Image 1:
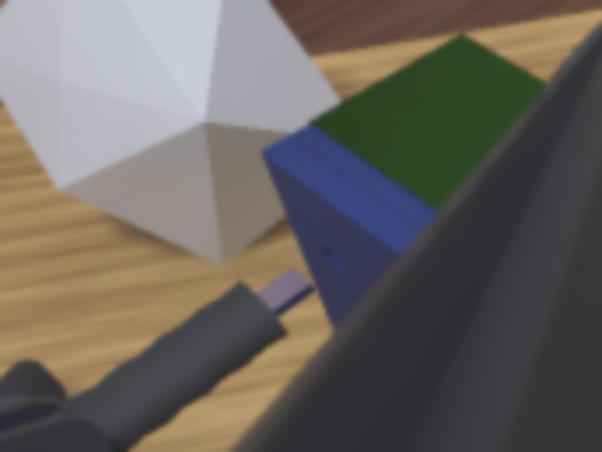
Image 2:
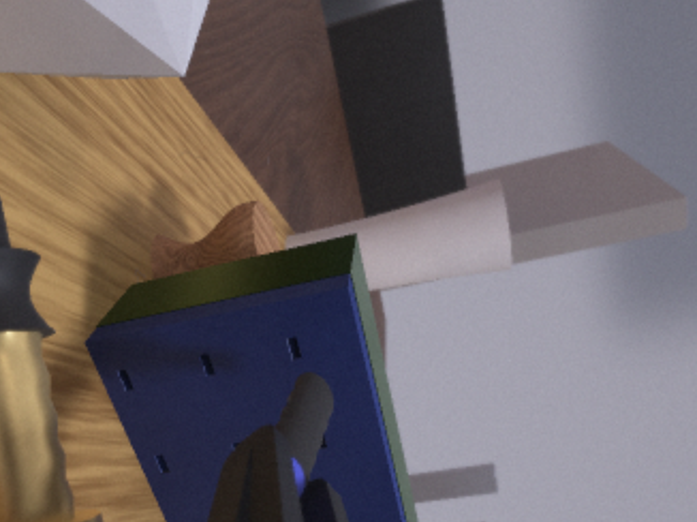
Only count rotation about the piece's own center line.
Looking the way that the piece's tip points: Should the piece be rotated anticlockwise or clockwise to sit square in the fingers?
anticlockwise
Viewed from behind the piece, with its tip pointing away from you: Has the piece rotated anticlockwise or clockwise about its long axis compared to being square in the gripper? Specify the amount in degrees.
26° clockwise
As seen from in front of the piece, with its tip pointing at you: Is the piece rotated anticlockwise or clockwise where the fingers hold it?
anticlockwise
